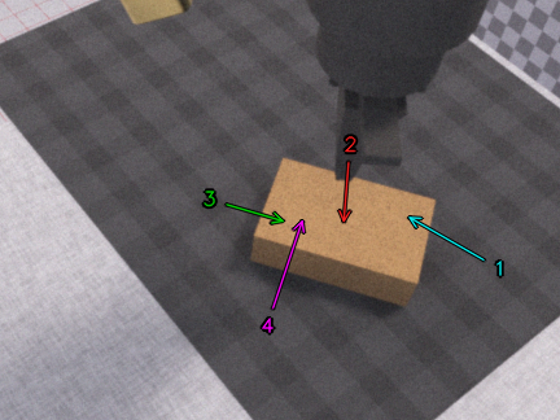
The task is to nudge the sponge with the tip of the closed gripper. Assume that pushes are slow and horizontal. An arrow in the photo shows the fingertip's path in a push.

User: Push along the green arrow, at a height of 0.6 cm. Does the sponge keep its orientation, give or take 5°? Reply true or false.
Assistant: true
